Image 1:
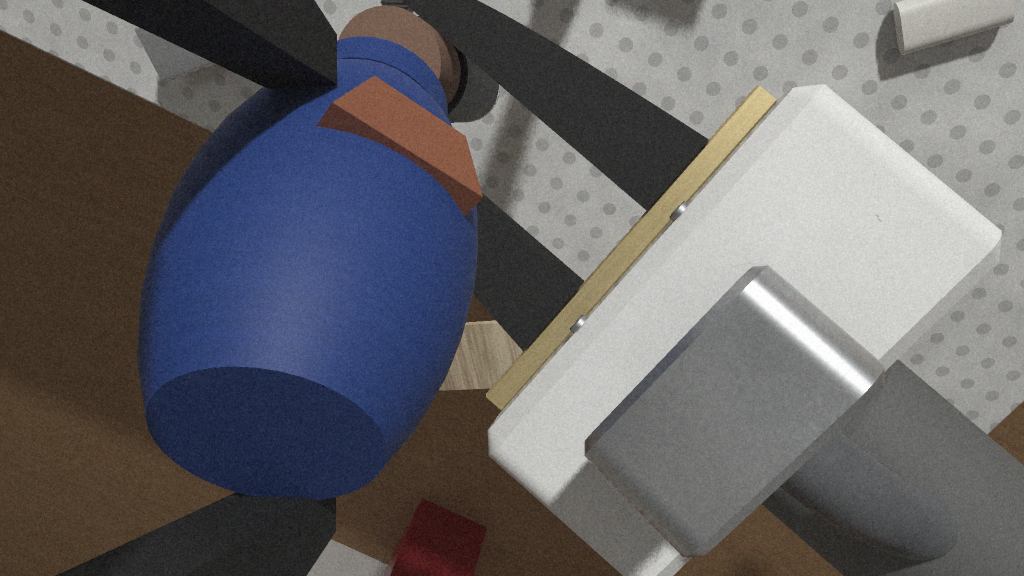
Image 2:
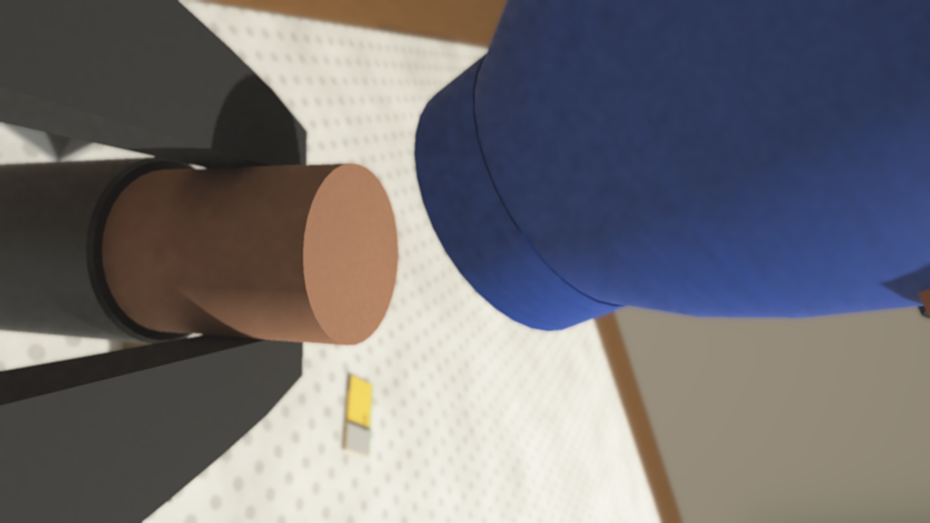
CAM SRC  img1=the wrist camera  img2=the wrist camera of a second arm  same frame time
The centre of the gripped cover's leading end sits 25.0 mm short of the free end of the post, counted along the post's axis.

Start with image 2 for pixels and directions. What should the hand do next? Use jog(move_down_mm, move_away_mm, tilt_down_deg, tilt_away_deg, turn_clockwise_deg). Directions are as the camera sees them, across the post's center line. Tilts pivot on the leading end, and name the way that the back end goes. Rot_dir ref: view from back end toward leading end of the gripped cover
jog(6.3, 8.3, 23, 21, 0)
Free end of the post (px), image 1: (387, 62)
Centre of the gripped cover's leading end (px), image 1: (374, 106)
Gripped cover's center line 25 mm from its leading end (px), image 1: (350, 181)
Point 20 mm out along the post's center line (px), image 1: (364, 55)
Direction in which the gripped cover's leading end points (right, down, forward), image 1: [0.02, -0.70, 0.71]
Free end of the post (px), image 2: (357, 254)
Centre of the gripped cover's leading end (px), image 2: (516, 204)
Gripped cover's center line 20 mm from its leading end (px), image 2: (677, 112)
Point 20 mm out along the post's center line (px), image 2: (496, 257)
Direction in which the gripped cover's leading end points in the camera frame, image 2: [-0.68, 0.36, 0.64]
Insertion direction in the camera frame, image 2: [-0.93, -0.02, 0.36]
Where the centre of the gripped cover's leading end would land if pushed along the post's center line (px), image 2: (321, 206)
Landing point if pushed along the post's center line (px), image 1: (401, 107)
